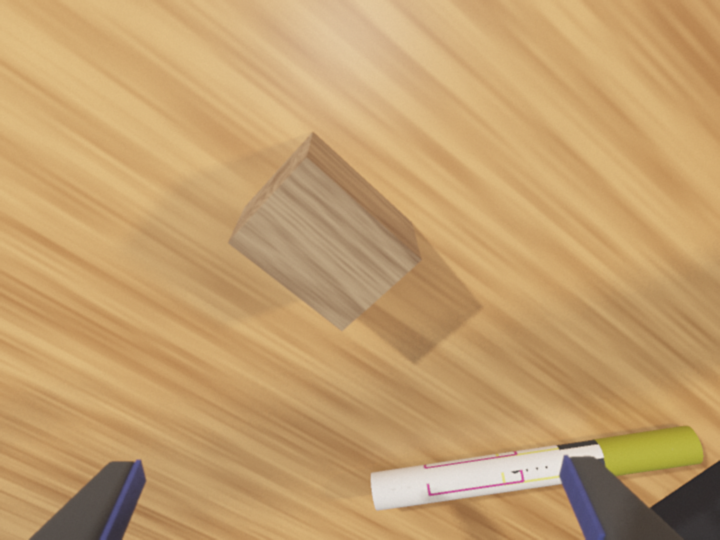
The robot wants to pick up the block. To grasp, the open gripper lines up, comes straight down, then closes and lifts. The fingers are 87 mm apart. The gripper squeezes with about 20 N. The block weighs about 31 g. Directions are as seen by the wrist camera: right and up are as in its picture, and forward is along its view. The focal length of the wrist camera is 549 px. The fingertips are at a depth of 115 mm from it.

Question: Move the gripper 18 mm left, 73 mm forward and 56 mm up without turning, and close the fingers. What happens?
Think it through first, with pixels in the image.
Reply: Open fingertips: (176, 227) and (430, 226)
Their height above the table: 8 mm
Way in: clear.
The fingers overlap it by 23 mm from their tips.
Width at the pads: 55 mm
Once gripped, the pads press on it about 15° from head-on.
Weight: about 31 g
Center of mass: (327, 231), 1 mm horizontally from the middle of where it's gripped
The pads can hold that.
Answer: It's held firmly, and lifts cleanly.
